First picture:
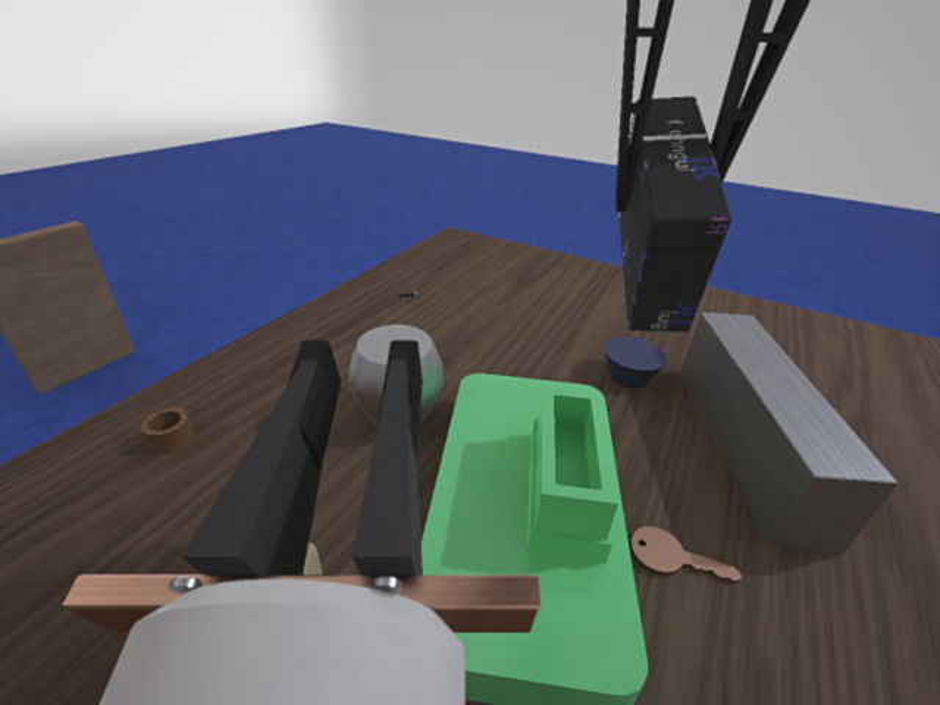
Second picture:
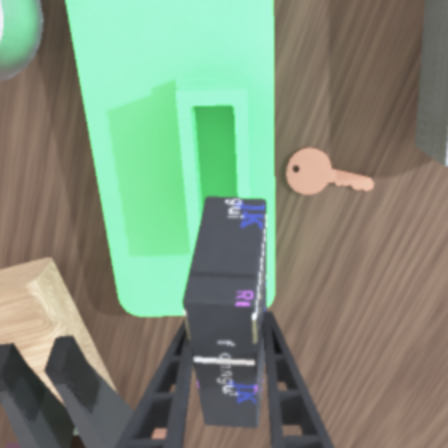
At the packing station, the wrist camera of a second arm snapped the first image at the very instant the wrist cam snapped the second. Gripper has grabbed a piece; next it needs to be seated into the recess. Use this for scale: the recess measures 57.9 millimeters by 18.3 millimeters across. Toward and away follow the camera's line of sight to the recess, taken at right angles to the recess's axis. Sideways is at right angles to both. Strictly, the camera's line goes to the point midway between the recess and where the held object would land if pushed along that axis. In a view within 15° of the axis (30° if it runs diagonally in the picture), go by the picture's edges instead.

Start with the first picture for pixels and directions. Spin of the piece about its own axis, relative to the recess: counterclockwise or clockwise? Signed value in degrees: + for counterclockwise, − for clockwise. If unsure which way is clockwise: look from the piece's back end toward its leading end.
-1
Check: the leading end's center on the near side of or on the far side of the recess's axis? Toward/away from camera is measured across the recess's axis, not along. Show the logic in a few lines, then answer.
The first picture: leading end at (650, 265), recess at (575, 437)
The second picture: leading end at (240, 272), recess at (216, 177)
Let g be the gap along the axis, d the offset away from the first picture's camera, and s the offset to the right in the first picture
s ≈ 11.9 mm
In the first picture it looks 60.1 mm out along the axis: 0.75 g + 0.67 d - 0.02 s = 60.1
In the second picture it looks 26.7 mm out along the axis: 0.23 g - 0.97 d + 0.01 s = 26.7
Solving: g = 86.6 mm, d = -6.9 mm
Answer: Near side
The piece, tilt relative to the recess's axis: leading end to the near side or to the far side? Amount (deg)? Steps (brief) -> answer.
If it were straight, the piece would be seen about 69° from end-on
It's seen about 48° from end-on
Its back end leans 69 - 48 = 21° to the near side, so its leading end points to the far side
Answer: Far side, 21°
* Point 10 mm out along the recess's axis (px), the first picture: (578, 420)
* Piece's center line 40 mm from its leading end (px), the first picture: (676, 151)
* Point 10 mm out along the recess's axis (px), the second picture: (215, 183)
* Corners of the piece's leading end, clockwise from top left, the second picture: (207, 196), (264, 198), (265, 330), (221, 328)
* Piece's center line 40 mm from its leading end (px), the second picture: (225, 373)
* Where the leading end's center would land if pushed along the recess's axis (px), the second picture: (240, 197)
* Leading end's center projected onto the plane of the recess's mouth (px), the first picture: (600, 454)
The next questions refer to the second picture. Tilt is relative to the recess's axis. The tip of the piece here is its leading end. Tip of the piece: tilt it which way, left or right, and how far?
6° to the left
